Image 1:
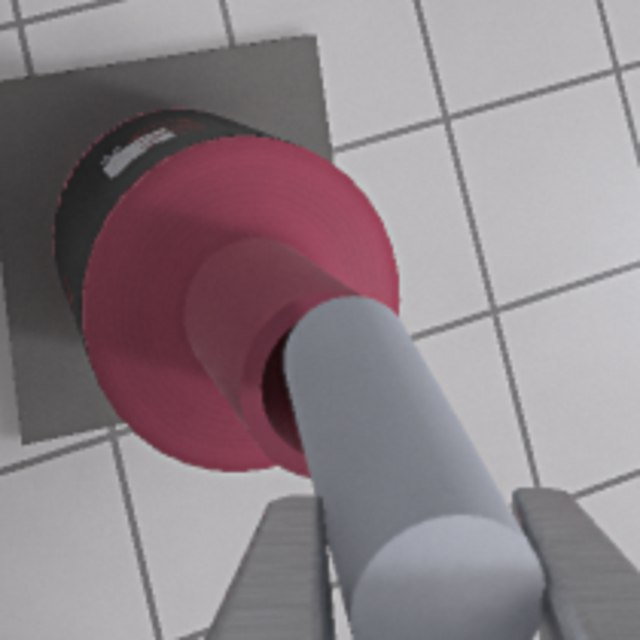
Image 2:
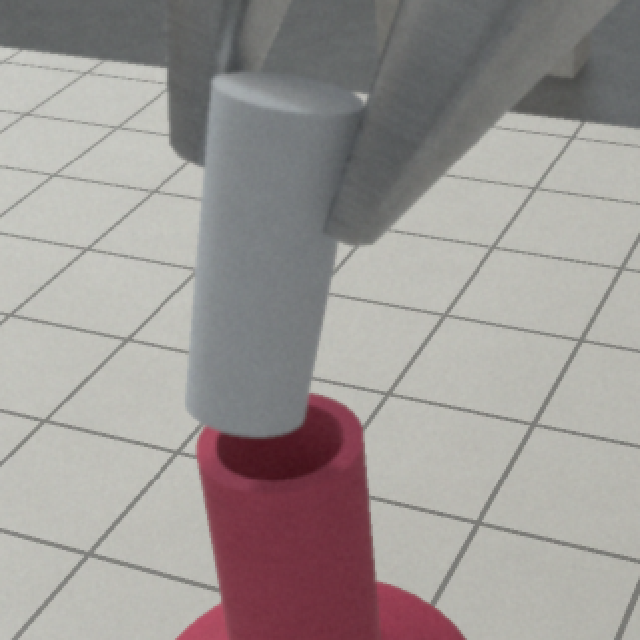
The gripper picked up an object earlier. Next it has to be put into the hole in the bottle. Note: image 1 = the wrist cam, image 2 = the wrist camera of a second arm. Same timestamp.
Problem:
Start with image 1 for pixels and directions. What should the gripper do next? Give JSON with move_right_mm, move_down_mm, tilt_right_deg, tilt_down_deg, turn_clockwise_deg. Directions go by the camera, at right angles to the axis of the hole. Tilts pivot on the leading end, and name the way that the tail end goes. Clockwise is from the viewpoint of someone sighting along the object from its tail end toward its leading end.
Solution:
{"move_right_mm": 0.1, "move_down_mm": 6.0, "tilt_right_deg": 4, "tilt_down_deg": -16, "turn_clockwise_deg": 0}
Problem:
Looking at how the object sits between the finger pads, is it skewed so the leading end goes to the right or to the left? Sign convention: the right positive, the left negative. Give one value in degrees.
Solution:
-7
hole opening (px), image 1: (328, 384)
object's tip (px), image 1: (347, 356)
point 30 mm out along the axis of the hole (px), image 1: (400, 457)
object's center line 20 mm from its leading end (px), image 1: (385, 450)
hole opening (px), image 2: (280, 440)
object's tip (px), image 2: (245, 408)
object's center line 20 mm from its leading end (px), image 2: (263, 273)
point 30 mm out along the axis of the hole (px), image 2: (257, 261)
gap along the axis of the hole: 9 mm
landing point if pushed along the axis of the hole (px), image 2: (252, 461)
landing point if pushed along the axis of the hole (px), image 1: (327, 338)
